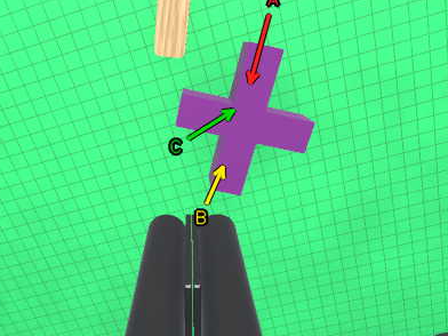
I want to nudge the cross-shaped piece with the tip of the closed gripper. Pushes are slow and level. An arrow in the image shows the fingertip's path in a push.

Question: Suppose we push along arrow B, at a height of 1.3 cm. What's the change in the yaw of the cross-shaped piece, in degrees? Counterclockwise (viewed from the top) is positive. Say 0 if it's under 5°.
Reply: 0
